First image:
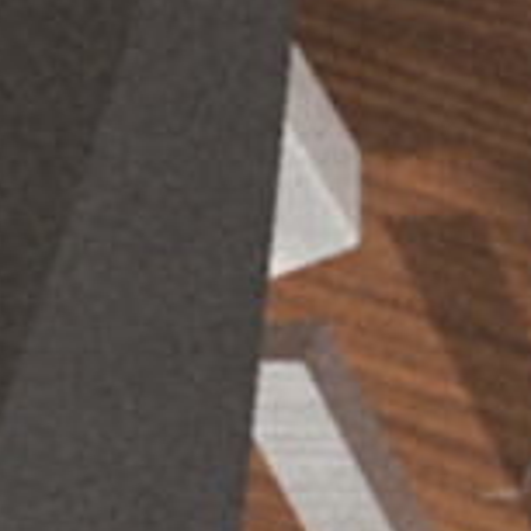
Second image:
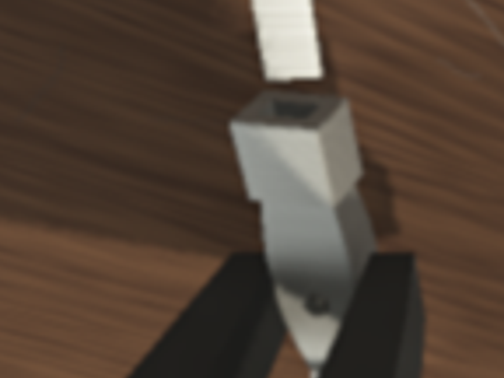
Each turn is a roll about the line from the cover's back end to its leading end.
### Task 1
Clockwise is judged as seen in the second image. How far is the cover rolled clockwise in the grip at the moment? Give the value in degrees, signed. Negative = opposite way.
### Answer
11
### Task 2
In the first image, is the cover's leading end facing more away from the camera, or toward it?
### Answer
Away
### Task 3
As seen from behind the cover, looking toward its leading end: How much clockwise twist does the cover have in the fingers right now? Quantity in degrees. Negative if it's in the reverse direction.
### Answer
-11
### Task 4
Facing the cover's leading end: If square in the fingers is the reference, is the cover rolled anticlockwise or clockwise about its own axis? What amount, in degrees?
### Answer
11° clockwise
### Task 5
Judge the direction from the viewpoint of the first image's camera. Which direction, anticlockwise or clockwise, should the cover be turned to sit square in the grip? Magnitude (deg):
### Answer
11° clockwise
